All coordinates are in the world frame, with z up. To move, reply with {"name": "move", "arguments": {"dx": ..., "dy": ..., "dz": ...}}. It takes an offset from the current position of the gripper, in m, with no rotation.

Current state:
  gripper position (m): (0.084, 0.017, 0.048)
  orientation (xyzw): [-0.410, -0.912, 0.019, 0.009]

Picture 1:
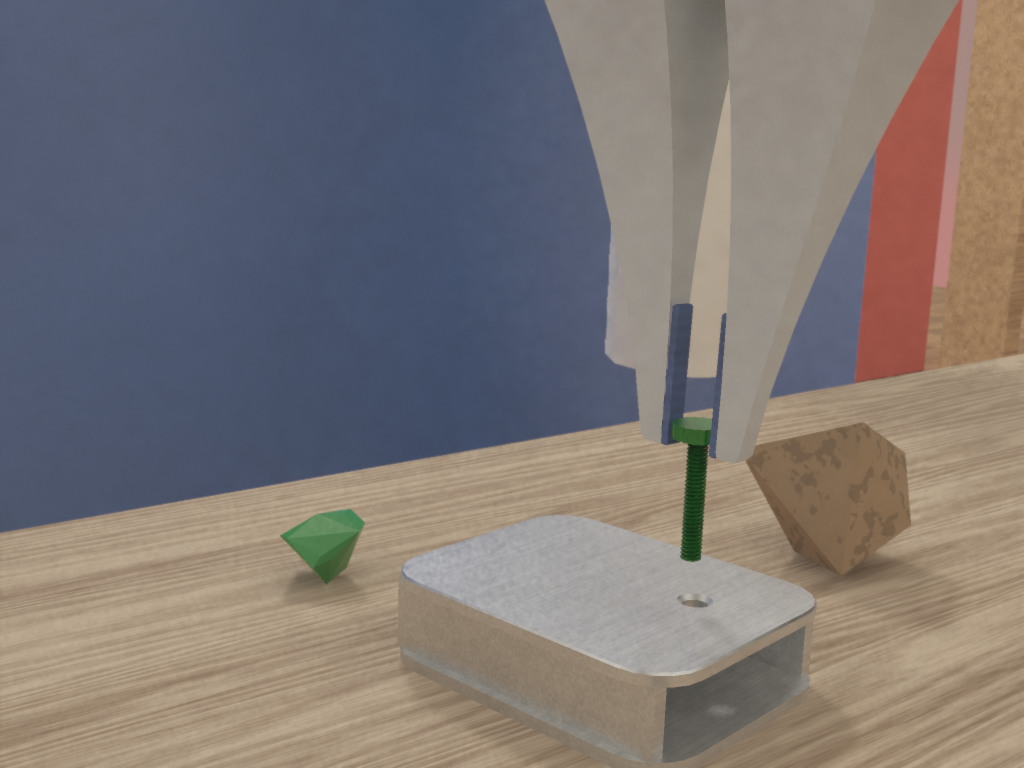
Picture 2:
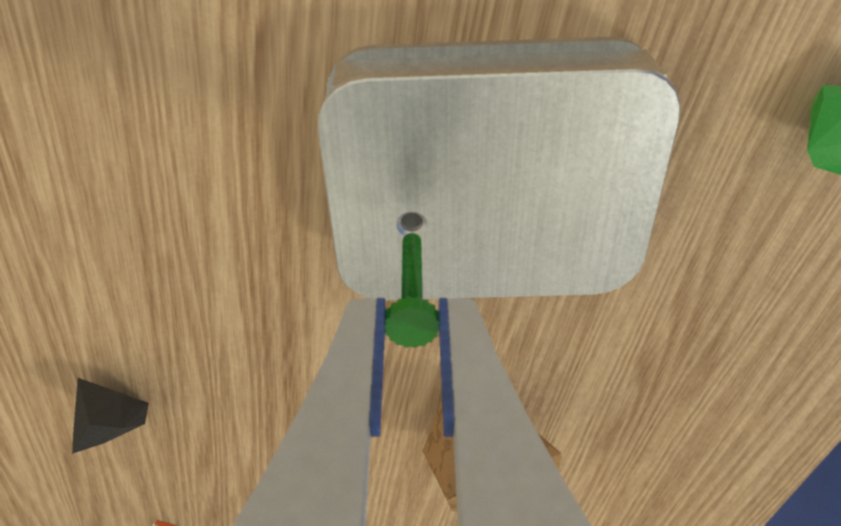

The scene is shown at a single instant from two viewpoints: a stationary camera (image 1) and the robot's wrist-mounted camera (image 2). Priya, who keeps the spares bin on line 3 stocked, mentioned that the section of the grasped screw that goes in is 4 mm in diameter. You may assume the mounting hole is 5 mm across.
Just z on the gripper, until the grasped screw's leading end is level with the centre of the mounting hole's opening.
{"name": "move", "arguments": {"dx": 0.000, "dy": 0.000, "dz": -0.009}}

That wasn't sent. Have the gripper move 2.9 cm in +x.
{"name": "move", "arguments": {"dx": 0.029, "dy": 0.000, "dz": 0.000}}
